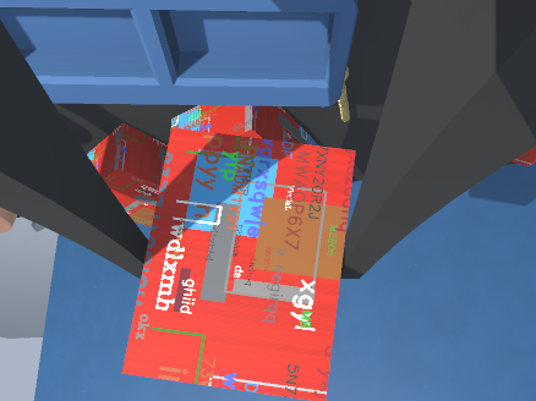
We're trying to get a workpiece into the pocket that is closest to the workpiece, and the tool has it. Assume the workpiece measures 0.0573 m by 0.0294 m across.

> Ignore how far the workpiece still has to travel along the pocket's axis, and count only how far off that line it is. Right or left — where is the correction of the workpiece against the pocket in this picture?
Left
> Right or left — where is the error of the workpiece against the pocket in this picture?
Right
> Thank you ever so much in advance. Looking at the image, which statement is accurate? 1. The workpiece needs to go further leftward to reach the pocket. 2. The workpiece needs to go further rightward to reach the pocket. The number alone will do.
1
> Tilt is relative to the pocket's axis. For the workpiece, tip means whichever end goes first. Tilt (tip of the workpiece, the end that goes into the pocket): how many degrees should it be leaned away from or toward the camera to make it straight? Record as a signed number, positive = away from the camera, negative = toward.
6°
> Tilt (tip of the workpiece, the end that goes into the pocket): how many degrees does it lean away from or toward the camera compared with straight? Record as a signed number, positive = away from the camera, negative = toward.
-6°
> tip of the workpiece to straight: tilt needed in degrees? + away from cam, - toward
+6°
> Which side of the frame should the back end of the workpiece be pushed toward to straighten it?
Right
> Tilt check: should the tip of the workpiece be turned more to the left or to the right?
left
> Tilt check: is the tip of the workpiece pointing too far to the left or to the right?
right
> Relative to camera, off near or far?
Far
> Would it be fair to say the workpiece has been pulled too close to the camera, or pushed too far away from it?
pushed
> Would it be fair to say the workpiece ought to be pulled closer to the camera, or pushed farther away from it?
pulled
